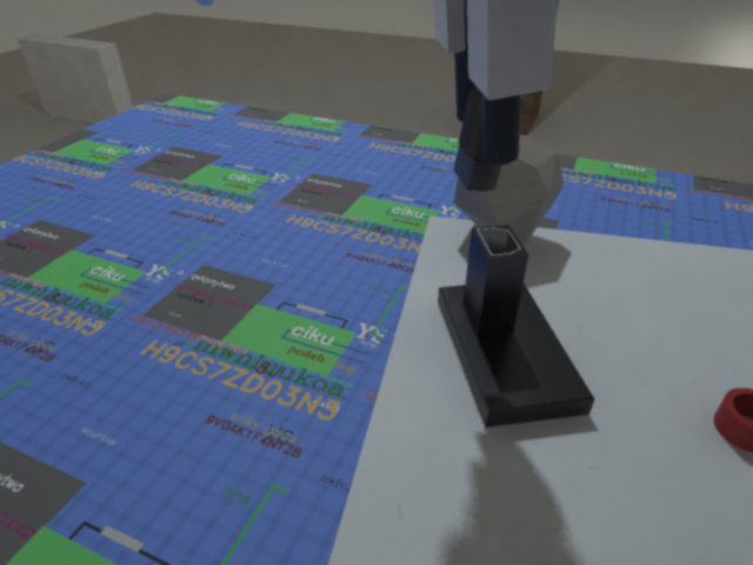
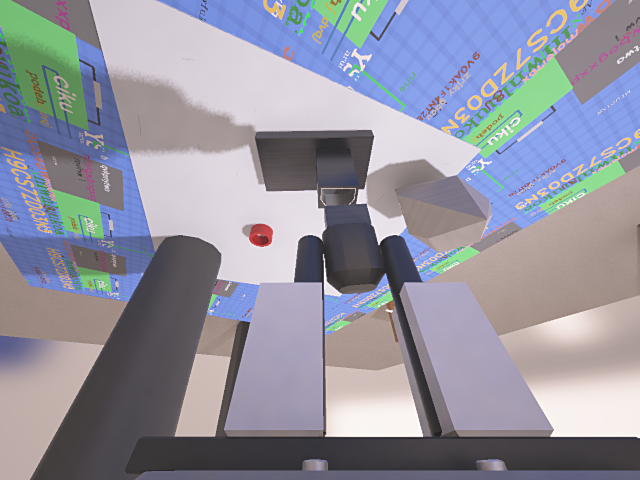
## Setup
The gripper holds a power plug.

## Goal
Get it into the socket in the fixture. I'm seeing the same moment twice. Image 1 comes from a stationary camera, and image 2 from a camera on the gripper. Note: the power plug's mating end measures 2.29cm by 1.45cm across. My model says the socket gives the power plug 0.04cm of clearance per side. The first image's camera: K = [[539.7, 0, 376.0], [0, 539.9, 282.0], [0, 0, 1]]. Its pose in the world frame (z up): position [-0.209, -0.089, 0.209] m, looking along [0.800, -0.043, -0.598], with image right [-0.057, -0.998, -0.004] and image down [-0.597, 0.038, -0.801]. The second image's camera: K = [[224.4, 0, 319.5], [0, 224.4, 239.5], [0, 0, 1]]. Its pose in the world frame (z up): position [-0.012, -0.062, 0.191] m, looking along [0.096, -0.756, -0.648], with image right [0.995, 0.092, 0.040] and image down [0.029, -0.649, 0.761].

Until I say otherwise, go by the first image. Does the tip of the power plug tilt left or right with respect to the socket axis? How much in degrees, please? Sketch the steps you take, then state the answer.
Tip at (474, 181)
10 mm back along its center line: (480, 160)
If it were straight, that would be at (477, 160)
The difference has a component of 2.9 px right
At about 2.26 px/mm, that's 2.9 / 2.26 = 1.3 mm
Its tail end leans asin(1.3 / 10) = 7° that way, so its tip points left
Answer: 7 deg left

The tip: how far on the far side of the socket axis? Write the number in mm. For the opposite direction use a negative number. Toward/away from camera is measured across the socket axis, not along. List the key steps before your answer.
The first image: tip at (474, 181), socket at (499, 240)
The second image: tip at (344, 212), socket at (337, 197)
Let g be the gap along the axis, d the offset away from the first image's camera, and s the offset to the right in the first image
s ≈ -15.1 mm
In the first image it looks 25.3 mm out along the axis: 0.85 g + 0.52 d + 0.02 s = 25.3
In the second image it looks 2.3 mm across the axis (right is positive): 0.85 d - 0.52 s = 2.3
Solving: g = 34.1 mm, d = -6.5 mm
Answer: -6.5

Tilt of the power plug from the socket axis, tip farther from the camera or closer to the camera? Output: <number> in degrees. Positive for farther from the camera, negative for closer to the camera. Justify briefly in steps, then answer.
Tip at (474, 181)
10 mm back along its center line: (480, 160)
If it were straight, that would be at (477, 160)
The difference has a component of 0.9 px farther from the camera
At about 0.93 px/mm, that's 0.9 / 0.93 = 1.0 mm
Its tail end leans asin(1.0 / 10) = 6° that way, so its tip points closer to the camera
Answer: -6
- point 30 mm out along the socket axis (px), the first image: (507, 186)
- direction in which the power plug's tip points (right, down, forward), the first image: [-0.14, 0.83, 0.54]
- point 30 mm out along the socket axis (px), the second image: (342, 227)
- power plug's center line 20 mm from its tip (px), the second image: (349, 243)
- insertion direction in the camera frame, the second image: [-0.04, -0.76, 0.65]
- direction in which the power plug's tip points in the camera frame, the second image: [-0.09, -0.85, 0.52]
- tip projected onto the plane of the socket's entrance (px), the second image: (338, 177)
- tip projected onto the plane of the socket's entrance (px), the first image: (467, 243)

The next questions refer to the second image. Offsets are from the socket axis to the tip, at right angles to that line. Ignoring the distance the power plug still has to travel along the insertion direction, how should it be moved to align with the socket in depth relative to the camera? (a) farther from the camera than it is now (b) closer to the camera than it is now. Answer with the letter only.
a
